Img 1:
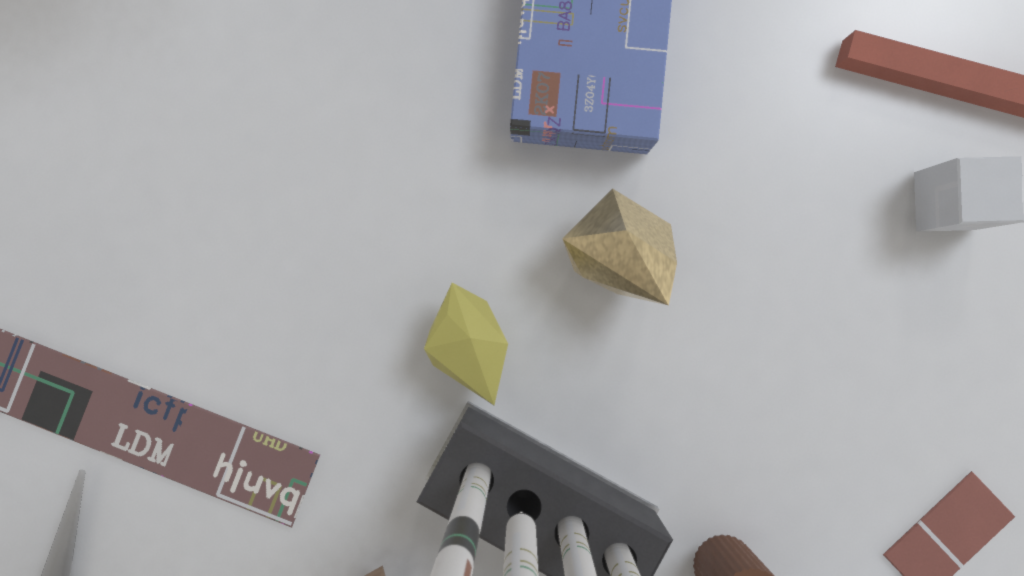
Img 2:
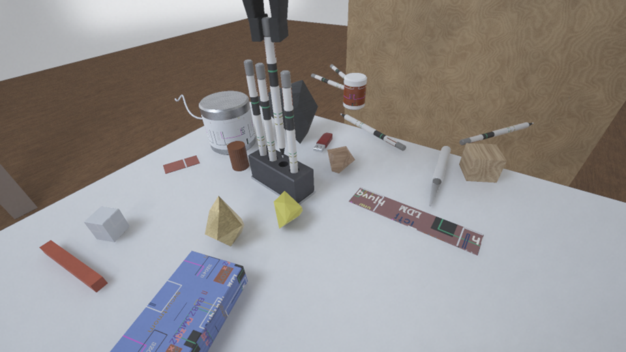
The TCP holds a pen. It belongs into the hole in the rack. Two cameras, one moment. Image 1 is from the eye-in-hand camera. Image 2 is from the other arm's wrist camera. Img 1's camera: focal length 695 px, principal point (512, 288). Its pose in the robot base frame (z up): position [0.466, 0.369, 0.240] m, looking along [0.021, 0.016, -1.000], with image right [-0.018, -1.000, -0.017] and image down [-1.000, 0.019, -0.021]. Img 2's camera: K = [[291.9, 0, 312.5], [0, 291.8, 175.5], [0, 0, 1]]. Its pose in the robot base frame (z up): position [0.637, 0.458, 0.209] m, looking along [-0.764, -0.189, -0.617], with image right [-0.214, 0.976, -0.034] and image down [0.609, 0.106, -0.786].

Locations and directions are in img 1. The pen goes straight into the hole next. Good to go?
Yes. It's lined up and straight, so guide it straight in.
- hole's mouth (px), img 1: (524, 506)
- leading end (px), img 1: (521, 513)
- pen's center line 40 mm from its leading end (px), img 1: (520, 567)
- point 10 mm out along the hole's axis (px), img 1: (524, 517)
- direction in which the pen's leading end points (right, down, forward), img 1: [0.02, 0.02, 1.00]
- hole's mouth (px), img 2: (283, 164)
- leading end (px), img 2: (283, 157)
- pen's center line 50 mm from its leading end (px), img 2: (277, 112)
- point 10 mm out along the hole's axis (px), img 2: (282, 156)
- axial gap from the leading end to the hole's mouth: 8.9 mm
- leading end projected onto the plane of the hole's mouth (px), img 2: (283, 164)
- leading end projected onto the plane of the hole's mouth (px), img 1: (521, 504)
